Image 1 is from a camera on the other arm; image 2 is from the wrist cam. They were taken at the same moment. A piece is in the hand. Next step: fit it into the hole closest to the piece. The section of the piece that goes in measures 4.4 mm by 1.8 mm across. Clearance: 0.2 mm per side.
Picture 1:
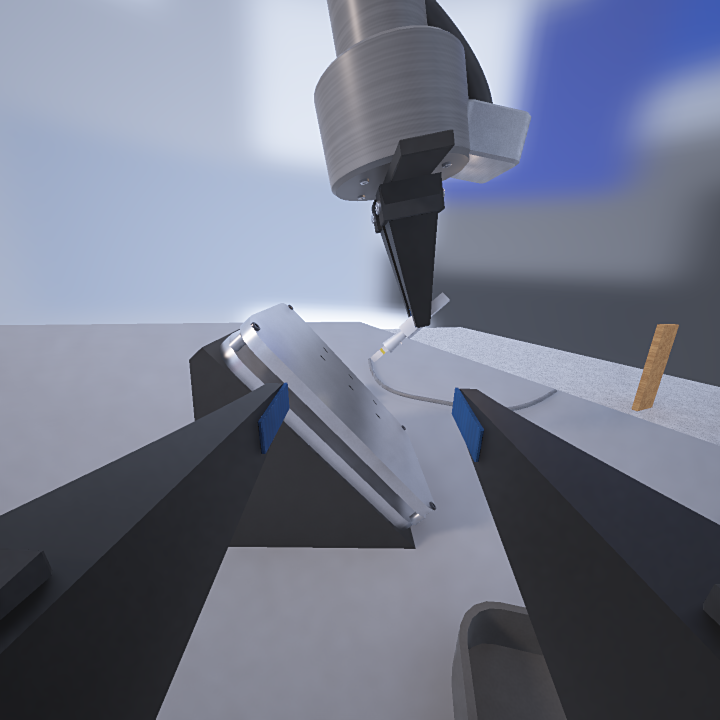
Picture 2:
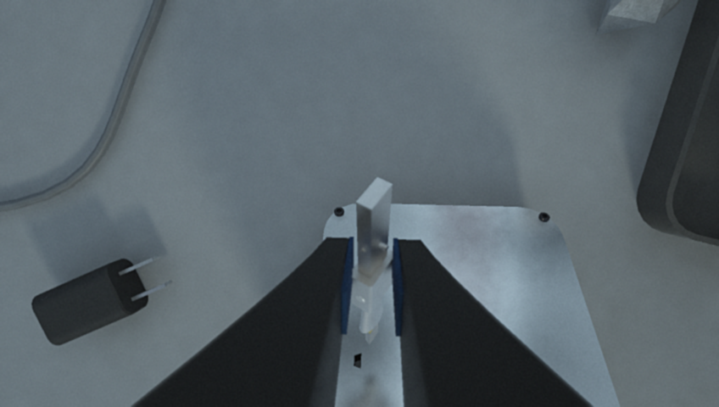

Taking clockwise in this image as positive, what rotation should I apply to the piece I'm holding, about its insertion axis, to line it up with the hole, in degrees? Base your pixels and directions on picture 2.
-31°
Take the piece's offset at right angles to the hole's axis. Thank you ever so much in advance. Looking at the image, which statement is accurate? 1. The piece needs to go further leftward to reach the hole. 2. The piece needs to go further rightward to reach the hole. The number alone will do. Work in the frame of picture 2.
1
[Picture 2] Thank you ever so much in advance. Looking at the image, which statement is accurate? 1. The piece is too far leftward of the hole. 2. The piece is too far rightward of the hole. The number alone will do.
2
